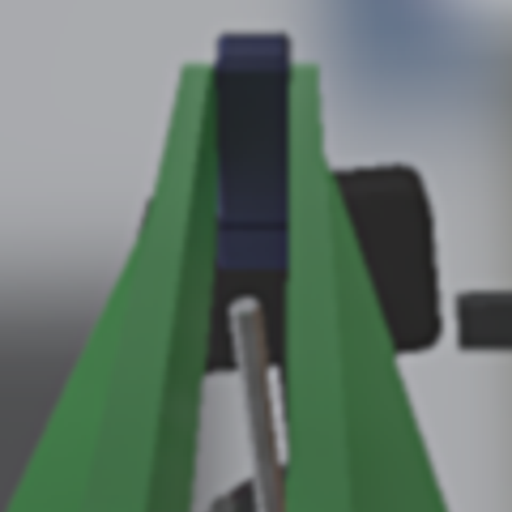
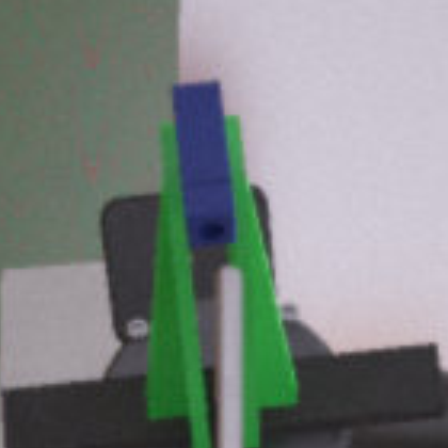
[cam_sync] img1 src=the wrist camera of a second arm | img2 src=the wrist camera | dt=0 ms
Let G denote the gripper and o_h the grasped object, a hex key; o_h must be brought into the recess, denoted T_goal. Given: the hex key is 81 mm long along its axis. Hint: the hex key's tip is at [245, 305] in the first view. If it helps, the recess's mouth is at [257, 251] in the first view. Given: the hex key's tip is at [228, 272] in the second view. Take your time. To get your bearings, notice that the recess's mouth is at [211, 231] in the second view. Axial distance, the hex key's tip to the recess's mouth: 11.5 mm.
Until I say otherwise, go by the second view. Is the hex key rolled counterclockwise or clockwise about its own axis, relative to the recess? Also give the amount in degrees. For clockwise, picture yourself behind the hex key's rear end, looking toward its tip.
Can't tell exactly from this view: probably between 41° clockwise and 5° counterclockwise. I'd look again from closer, or from another side.
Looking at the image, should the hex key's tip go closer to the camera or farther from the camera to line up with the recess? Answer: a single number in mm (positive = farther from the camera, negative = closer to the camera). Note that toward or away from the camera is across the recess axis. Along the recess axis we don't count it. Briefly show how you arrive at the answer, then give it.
Tip at [228, 272], recess at [211, 231]
Gap along the axis ≈ 11.5 mm
Pushed straight in, it lands at [220, 201]
Its miss has a component of 28.5 px closer to the camera
Scale that way ≈ 5.04 px/mm
Offset = 28.5 / 5.04 = 5.7 mm
Answer: +5.7
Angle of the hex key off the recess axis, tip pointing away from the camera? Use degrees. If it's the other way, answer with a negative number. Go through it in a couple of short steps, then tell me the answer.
Tip at [228, 272]
20 mm back along its center line: [229, 412]
If it were straight, that would be at [243, 404]
The difference has a component of 7.8 px farther from the camera
At about 4.12 px/mm, that's 7.8 / 4.12 = 1.9 mm
Its rear end leans asin(1.9 / 20) = 5° that way, so its tip points closer to the camera
Answer: -5
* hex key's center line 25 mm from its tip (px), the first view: [269, 486]
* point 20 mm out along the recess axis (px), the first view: [259, 400]
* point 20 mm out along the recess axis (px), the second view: [224, 353]
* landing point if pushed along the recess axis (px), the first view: [243, 219]
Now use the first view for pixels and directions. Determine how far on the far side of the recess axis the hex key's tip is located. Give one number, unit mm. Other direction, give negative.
+5.8
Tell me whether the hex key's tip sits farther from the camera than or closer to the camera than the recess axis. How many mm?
farther, 5.8 mm
